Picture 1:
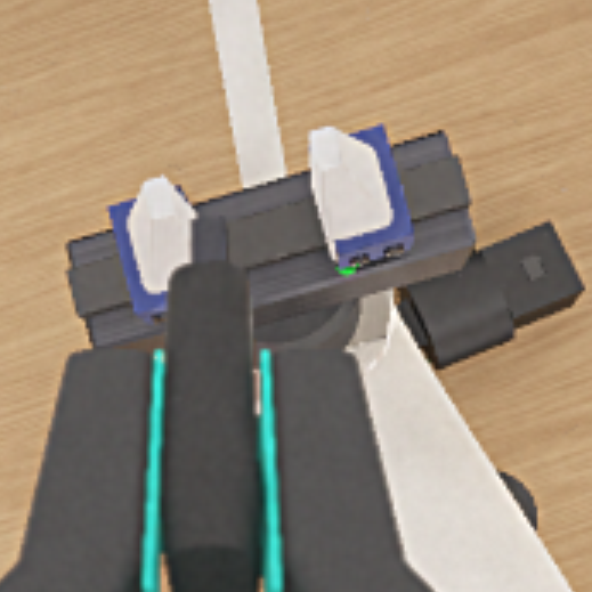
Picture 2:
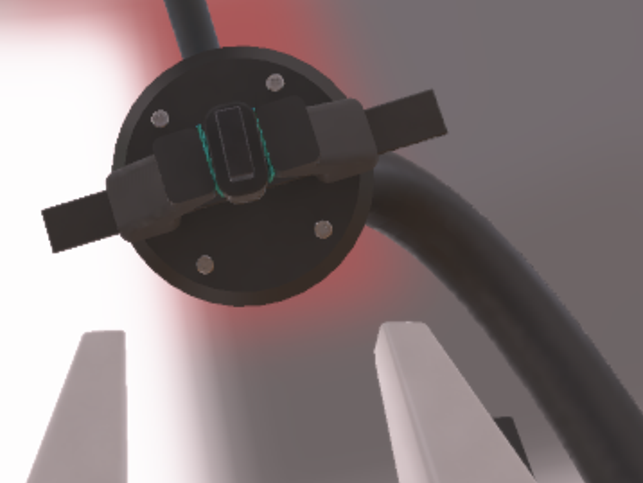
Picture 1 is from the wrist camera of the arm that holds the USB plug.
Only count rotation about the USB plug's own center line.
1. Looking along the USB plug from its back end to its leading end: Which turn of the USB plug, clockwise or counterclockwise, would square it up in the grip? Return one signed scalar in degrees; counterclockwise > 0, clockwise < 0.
-5.0
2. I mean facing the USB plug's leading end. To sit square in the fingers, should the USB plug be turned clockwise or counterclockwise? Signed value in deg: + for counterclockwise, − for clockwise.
5.0
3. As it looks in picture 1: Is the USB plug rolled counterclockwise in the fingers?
Yes
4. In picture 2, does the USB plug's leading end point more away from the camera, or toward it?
Toward
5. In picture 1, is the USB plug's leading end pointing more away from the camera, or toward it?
Away
